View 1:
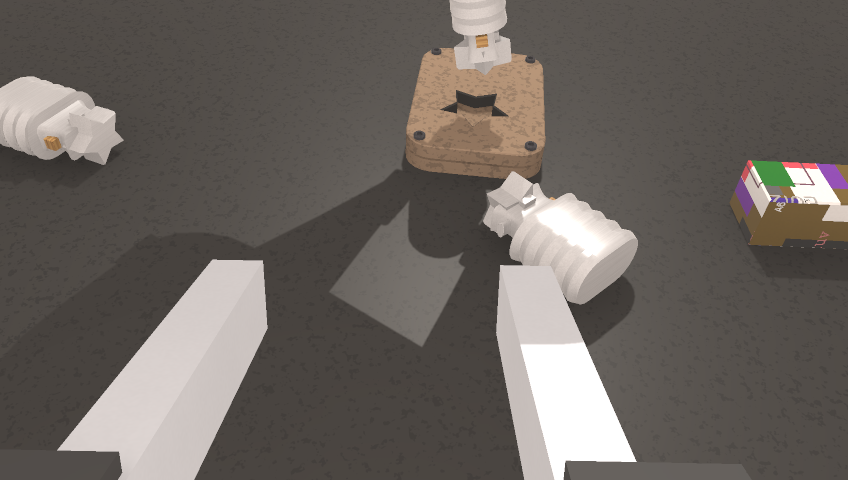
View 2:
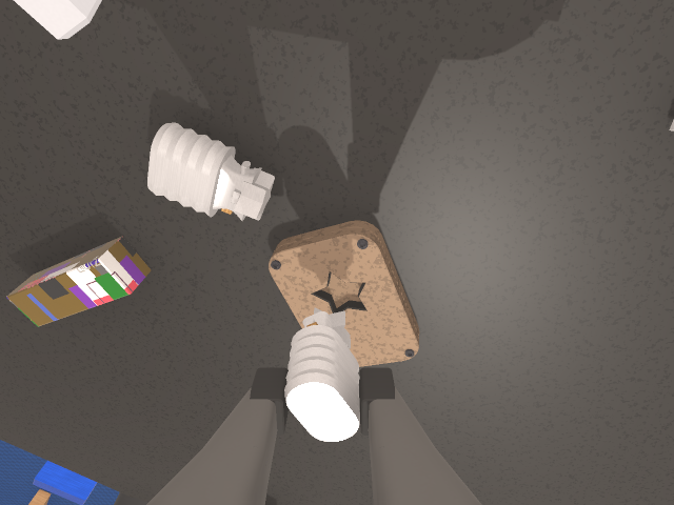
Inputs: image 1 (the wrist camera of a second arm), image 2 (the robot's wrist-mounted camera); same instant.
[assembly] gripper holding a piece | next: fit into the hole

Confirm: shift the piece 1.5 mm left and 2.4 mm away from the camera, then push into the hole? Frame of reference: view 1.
No. Tilt the piece's tail end 11.0 deg right, pivoting on its tip. Turn it 6.4 deg clockwise, as seen from its tail end. Then make that move, and guide it straight in.
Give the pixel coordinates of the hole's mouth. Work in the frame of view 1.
(474, 106)
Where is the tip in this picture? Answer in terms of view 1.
(483, 61)
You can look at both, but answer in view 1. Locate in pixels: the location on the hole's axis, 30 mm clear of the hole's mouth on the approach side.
(482, 35)
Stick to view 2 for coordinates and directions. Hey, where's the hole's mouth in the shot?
(341, 295)
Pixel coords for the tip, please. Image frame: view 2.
(327, 325)
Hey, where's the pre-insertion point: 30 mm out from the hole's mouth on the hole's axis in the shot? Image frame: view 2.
(328, 345)
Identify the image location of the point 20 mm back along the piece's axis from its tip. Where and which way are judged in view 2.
(325, 359)
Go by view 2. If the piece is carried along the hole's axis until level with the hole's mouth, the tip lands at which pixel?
(336, 292)
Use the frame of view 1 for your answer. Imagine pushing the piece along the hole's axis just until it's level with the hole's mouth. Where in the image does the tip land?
(478, 110)
